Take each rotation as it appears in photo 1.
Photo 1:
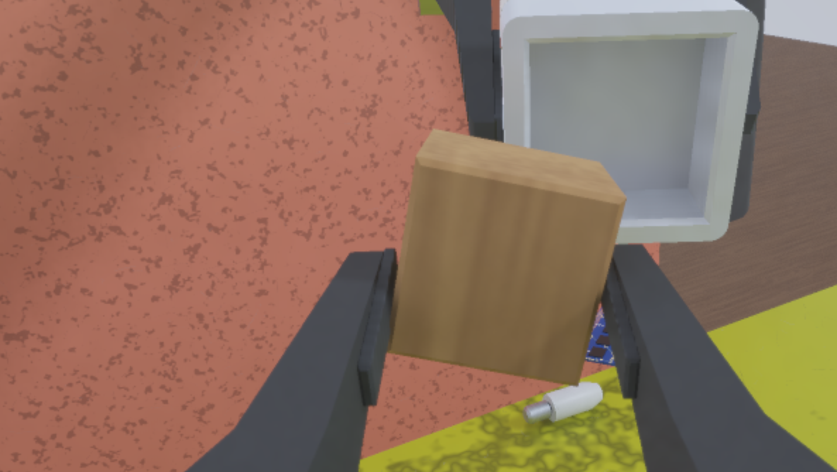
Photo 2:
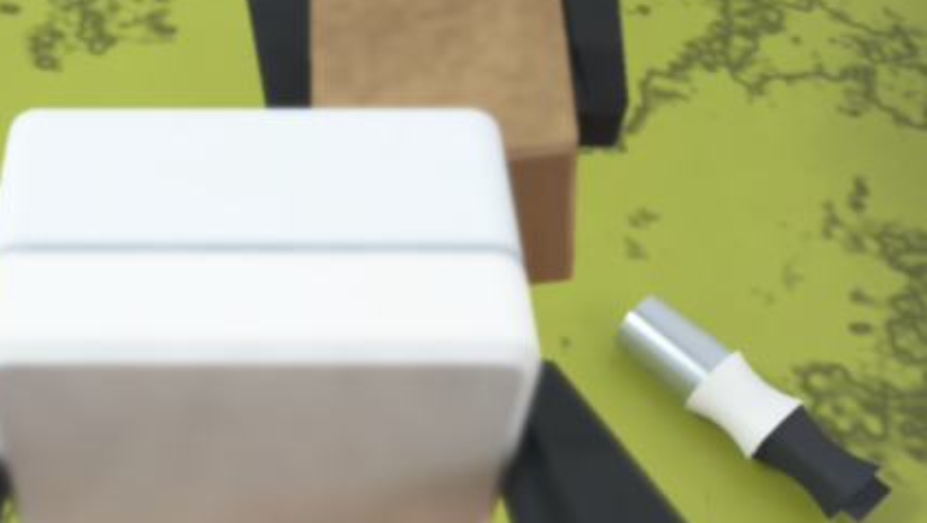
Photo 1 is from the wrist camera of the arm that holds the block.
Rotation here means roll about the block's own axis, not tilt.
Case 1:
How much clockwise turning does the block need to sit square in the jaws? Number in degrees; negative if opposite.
-13
